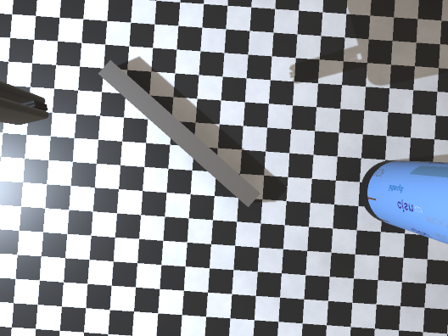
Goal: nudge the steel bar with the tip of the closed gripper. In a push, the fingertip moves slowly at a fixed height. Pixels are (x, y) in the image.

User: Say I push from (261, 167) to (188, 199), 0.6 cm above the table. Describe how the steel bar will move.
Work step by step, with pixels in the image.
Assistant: In the image, it goes mostly left.
The center of mass is at (179, 134).
The push's line passes below the center of mass.
Pushing left, below the center of mass, turns it clockwise.
Answer: It slides, and turns clockwise by about 30° (seen from above).
